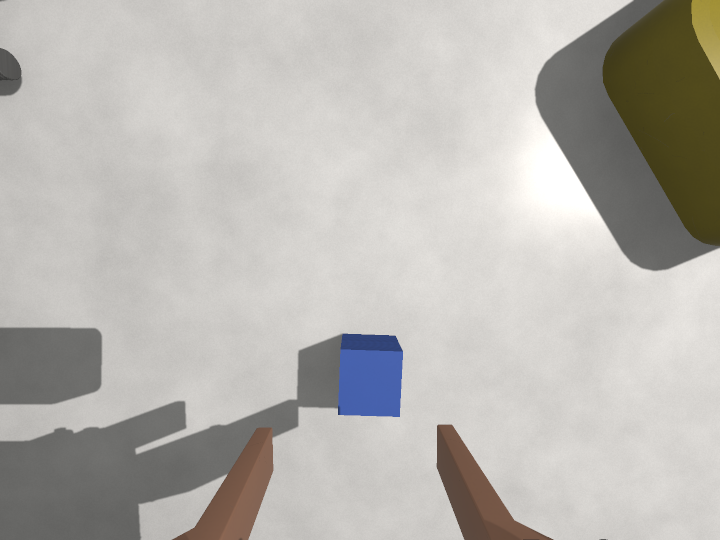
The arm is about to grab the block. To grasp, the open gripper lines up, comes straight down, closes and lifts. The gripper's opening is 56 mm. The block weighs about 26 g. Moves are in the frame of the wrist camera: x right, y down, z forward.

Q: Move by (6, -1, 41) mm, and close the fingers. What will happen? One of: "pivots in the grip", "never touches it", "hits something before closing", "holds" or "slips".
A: never touches it

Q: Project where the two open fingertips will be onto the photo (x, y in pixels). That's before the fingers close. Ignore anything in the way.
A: (309, 398) and (428, 397)
